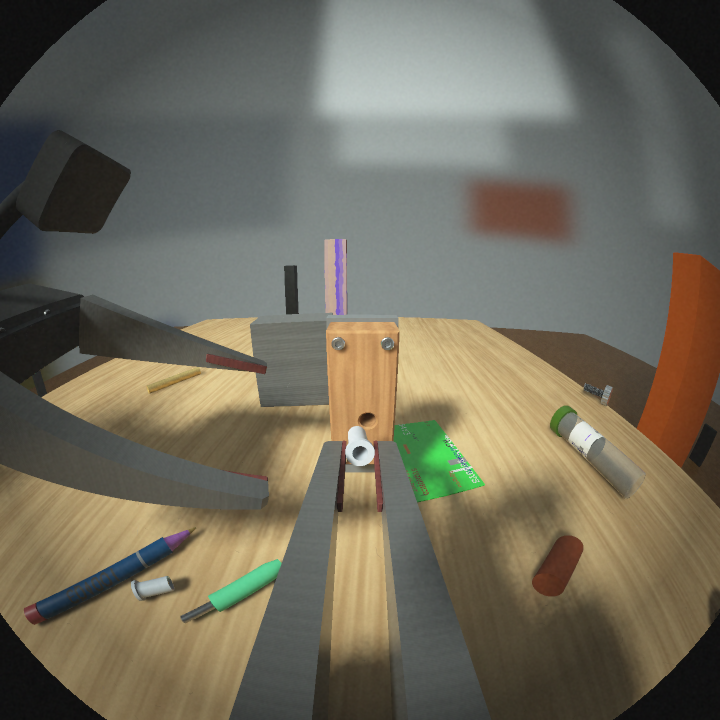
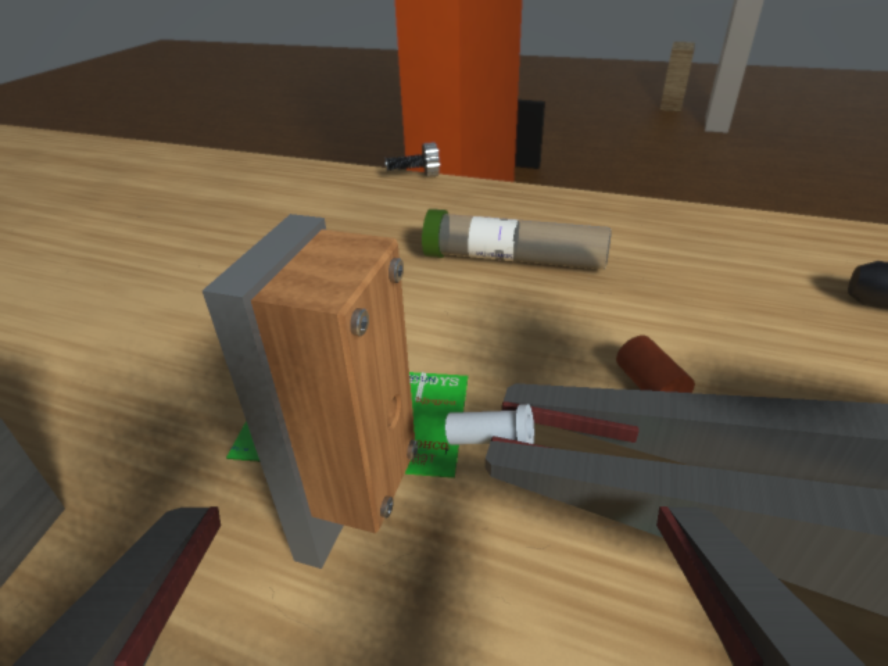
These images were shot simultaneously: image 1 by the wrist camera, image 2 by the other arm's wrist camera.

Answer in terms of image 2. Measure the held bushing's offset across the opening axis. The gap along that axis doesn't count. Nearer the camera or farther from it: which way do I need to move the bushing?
Farther from it.
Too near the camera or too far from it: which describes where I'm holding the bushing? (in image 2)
Too near the camera.
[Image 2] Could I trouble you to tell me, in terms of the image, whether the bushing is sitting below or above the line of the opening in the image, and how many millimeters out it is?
Below, 1.2 mm
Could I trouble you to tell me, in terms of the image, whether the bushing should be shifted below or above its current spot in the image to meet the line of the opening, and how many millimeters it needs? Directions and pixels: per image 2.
Above, 1.2 mm
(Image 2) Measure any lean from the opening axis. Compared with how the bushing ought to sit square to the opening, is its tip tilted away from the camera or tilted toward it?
Away from the camera
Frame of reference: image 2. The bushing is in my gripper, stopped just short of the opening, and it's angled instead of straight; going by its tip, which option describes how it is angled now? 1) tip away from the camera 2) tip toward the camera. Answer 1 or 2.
1
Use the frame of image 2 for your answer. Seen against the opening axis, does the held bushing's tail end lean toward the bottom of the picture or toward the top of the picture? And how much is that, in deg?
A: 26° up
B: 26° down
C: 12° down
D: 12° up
D
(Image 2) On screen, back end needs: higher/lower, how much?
Lower, 12°
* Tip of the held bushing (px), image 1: (356, 434)
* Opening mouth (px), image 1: (367, 421)
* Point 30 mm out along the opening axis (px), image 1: (369, 459)
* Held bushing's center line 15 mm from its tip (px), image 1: (359, 448)
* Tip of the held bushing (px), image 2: (450, 428)
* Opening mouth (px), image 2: (394, 412)
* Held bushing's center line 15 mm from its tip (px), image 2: (509, 427)
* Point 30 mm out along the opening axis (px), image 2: (503, 434)
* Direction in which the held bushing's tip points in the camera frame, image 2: [-0.94, 0.08, 0.34]
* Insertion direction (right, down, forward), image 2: [-0.95, -0.16, 0.26]
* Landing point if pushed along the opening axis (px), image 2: (385, 415)
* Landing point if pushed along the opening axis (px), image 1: (357, 414)
